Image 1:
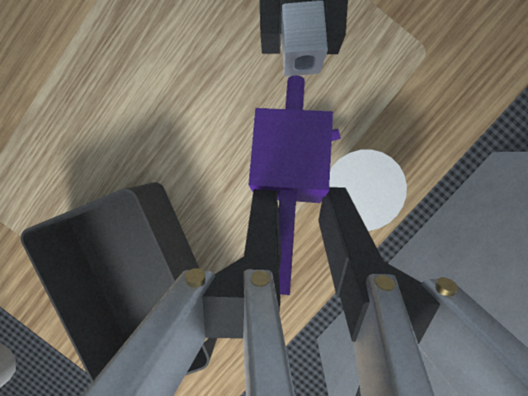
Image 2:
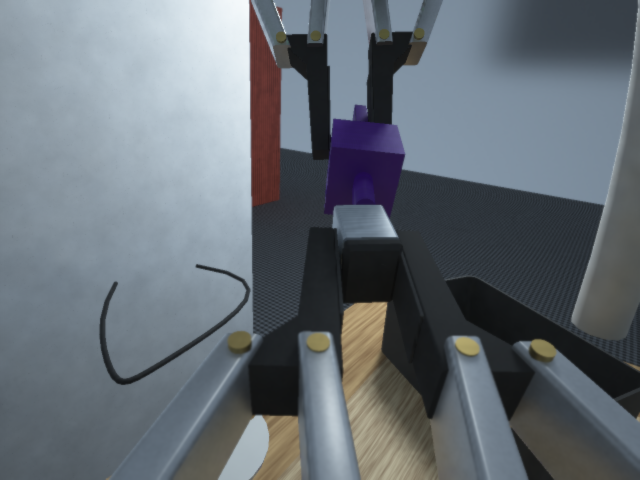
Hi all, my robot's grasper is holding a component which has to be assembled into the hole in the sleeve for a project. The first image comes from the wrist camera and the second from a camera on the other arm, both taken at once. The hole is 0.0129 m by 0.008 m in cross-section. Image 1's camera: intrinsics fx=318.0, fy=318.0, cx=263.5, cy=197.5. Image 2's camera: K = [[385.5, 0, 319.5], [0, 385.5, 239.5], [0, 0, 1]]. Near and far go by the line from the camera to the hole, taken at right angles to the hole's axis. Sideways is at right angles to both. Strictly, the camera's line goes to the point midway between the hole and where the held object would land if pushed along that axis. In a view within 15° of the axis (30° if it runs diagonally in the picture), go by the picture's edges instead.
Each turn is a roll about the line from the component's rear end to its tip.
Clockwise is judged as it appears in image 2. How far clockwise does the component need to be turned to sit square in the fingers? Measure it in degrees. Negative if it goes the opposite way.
-6

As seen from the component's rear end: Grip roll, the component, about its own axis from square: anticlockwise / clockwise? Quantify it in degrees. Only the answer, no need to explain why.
Anticlockwise, 6°

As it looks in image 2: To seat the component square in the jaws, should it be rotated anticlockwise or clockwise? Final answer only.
Anticlockwise
